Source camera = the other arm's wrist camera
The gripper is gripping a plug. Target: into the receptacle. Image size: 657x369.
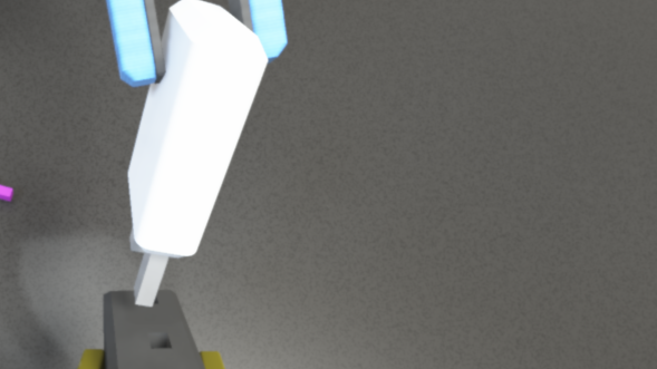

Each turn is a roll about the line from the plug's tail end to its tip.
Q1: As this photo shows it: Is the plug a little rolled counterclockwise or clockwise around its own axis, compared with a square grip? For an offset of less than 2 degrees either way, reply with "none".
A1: clockwise
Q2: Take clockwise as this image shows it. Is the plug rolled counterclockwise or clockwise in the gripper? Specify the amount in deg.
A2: 6 degrees clockwise
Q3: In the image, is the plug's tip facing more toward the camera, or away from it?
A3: away
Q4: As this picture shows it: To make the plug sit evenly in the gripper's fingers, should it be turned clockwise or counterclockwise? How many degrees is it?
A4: 6 degrees counterclockwise
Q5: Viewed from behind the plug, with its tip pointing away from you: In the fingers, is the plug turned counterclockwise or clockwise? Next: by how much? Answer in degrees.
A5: 6 degrees clockwise
